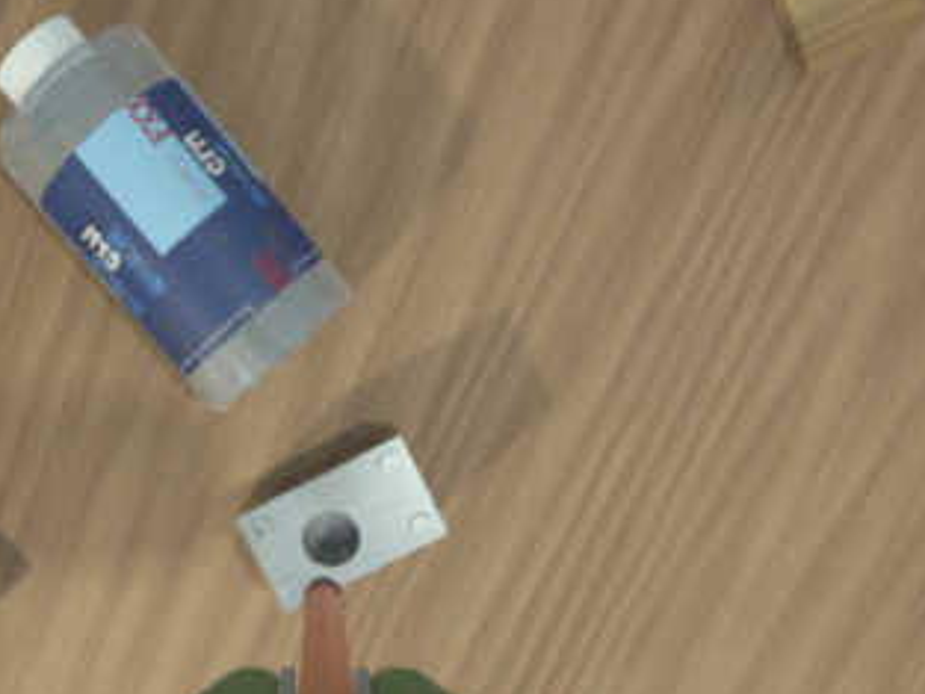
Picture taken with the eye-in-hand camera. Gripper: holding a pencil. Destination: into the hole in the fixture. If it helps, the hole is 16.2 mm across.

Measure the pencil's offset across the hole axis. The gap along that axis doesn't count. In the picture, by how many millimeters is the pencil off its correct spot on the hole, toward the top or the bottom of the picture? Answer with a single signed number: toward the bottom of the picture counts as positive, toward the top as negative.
-1.9 mm
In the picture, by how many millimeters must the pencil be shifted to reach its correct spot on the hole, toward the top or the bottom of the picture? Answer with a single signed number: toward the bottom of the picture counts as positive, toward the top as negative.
+1.9 mm
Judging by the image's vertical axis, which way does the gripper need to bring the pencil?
Down
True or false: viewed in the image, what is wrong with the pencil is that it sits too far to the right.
False
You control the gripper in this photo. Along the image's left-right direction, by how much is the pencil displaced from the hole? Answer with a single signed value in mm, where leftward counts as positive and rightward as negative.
+1.4 mm
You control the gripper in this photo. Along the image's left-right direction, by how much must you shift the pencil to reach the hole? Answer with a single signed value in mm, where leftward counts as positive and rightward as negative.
-1.4 mm
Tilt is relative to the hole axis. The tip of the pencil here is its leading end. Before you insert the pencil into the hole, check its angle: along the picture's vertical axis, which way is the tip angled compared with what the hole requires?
Down
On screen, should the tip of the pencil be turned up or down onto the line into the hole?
up
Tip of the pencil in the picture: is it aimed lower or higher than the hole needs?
lower
